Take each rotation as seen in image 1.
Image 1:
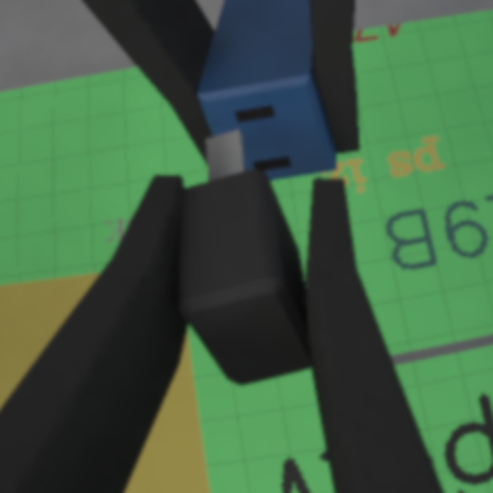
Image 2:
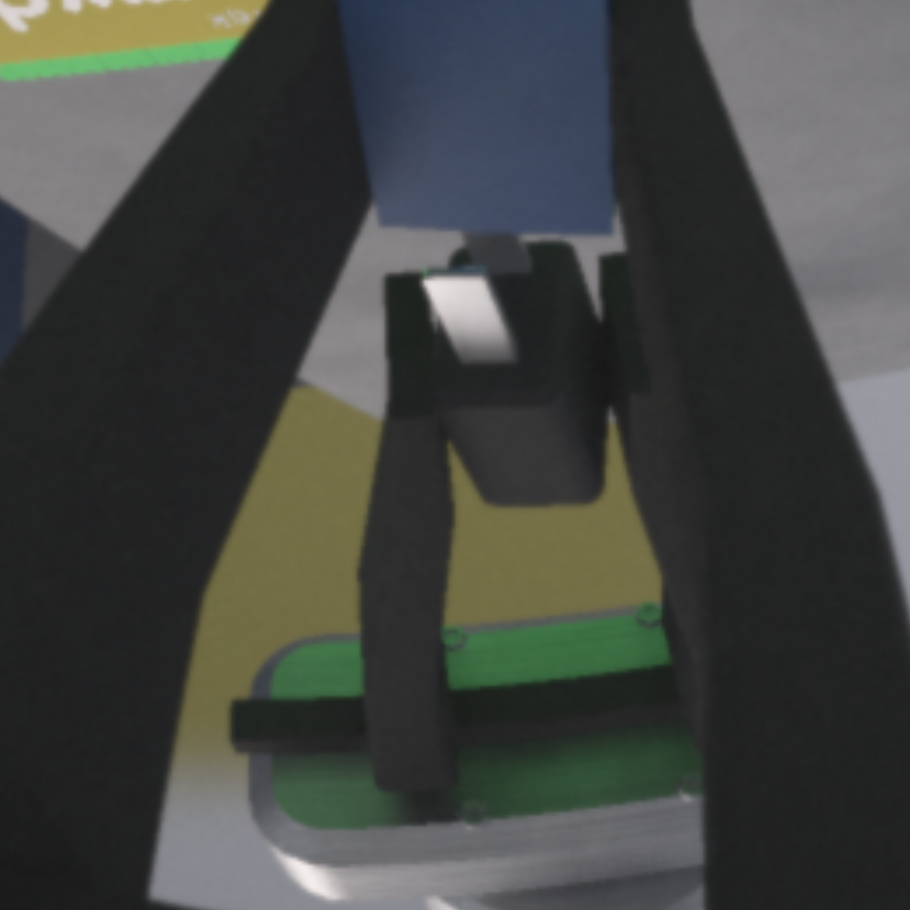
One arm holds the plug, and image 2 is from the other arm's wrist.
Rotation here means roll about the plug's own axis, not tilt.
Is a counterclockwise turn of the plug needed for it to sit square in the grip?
No
